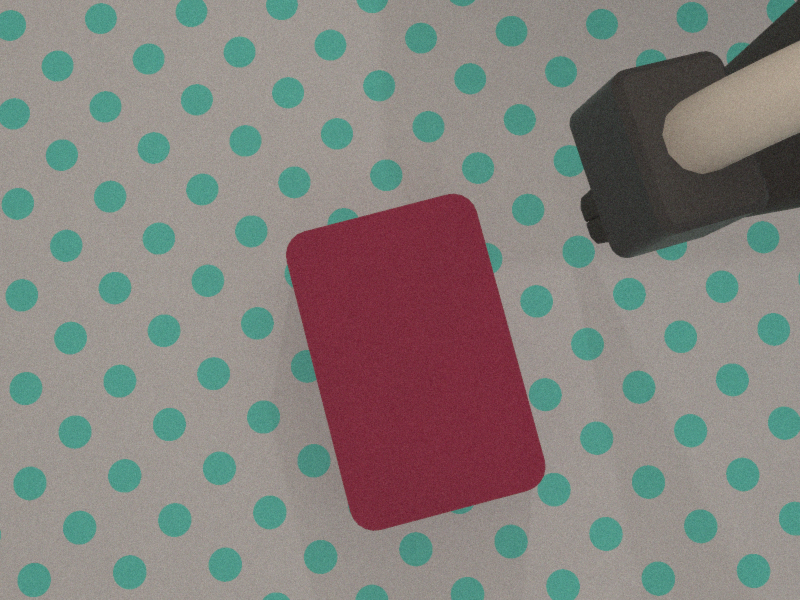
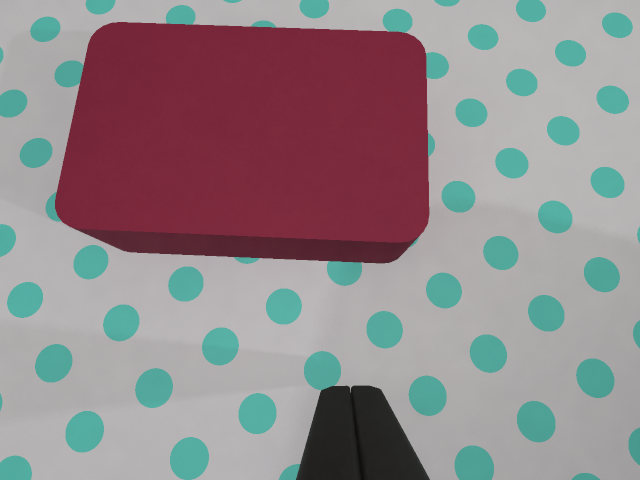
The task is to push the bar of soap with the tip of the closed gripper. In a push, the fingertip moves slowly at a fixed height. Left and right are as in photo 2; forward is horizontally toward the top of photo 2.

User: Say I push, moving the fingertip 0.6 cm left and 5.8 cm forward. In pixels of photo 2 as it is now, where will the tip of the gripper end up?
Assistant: [326, 171]

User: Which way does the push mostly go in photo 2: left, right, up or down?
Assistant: up

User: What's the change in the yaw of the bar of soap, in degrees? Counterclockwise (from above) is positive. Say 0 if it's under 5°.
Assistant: 19

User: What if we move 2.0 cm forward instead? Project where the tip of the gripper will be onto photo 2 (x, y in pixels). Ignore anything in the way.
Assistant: [349, 309]

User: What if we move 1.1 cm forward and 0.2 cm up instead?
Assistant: [350, 344]

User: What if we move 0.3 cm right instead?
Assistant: [361, 393]

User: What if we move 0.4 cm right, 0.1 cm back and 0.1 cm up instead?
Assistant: [365, 398]
